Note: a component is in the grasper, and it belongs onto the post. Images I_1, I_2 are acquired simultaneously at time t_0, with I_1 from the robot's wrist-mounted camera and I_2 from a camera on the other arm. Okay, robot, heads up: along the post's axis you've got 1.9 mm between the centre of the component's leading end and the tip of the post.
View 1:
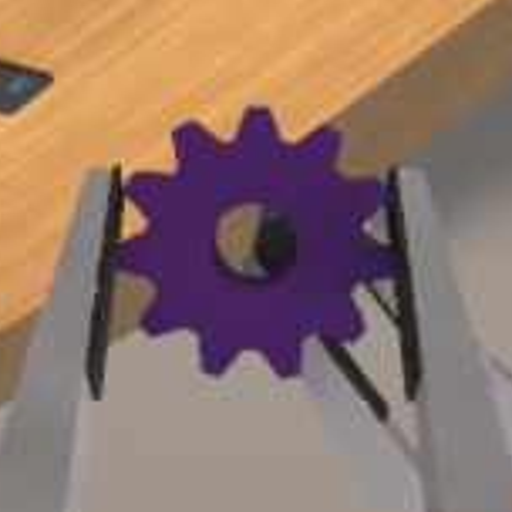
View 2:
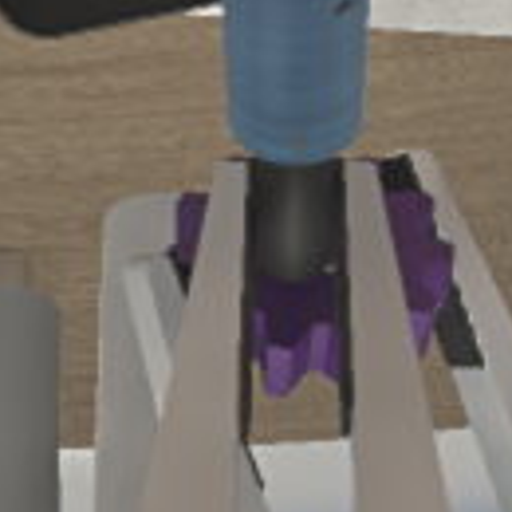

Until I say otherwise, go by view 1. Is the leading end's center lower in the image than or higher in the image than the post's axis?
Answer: higher
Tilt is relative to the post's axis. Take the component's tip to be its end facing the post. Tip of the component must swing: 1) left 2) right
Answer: 2
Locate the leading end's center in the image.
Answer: (257, 236)
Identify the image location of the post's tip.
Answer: (286, 247)
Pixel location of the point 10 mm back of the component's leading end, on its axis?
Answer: (253, 245)
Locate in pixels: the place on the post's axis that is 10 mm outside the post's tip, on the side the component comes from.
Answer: (279, 257)
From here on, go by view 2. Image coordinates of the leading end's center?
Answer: (312, 239)
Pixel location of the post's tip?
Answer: (295, 253)
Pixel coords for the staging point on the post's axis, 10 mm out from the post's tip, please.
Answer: (295, 297)
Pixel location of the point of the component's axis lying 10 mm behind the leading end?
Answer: (306, 285)
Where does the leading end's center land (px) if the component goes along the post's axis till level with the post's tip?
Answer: (312, 231)
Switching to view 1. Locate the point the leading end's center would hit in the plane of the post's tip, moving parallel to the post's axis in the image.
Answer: (258, 234)
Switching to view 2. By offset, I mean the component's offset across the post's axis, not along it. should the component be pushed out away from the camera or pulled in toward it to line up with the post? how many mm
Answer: pulled in toward the camera, 4.0 mm
